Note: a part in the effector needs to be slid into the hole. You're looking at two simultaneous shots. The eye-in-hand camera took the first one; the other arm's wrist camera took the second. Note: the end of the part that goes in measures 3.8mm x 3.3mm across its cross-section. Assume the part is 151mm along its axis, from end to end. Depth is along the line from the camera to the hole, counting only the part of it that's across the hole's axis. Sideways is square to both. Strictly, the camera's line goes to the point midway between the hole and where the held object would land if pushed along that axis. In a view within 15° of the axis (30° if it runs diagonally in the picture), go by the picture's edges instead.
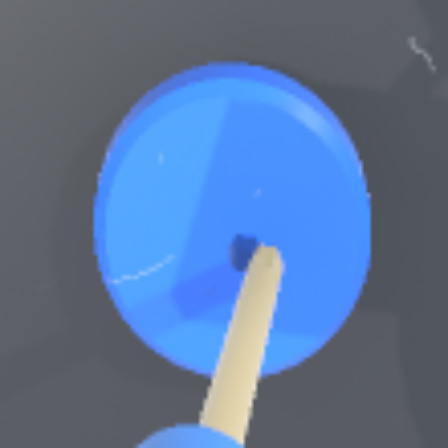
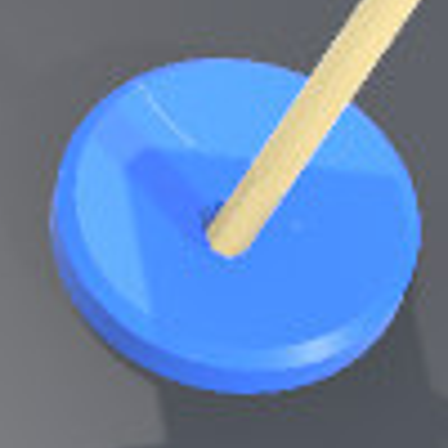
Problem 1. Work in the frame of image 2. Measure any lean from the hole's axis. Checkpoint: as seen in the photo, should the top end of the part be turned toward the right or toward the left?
left

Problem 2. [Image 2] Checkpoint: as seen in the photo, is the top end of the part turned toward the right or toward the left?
right

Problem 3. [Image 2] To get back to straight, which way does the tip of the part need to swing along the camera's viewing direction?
Away from the camera

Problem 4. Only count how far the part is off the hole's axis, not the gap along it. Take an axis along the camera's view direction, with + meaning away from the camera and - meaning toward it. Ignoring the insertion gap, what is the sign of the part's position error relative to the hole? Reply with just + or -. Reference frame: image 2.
-

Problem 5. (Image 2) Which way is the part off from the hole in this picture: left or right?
right

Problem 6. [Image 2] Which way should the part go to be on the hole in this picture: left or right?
left
